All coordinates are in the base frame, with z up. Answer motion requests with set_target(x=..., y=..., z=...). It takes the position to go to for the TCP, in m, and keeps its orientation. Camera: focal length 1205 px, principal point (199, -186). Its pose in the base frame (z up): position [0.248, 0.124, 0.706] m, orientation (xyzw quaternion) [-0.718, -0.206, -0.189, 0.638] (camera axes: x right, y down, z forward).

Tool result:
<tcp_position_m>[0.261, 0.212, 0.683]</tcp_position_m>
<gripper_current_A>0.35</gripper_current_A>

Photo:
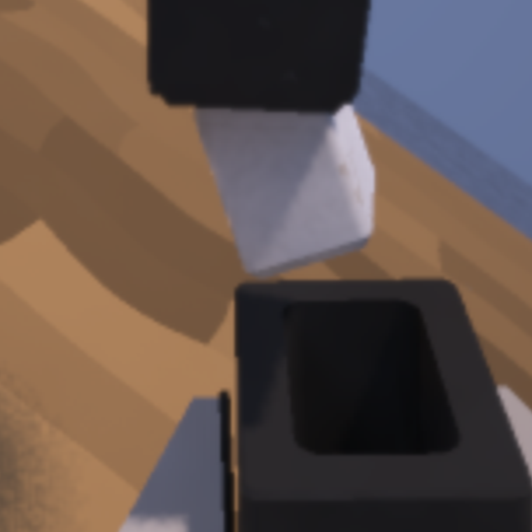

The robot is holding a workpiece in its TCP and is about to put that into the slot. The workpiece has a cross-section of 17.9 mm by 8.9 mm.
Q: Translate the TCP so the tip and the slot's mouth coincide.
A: set_target(x=0.270, y=0.212, z=0.676)
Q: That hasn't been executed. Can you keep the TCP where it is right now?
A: set_target(x=0.261, y=0.212, z=0.683)
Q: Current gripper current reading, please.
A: 0.35 A
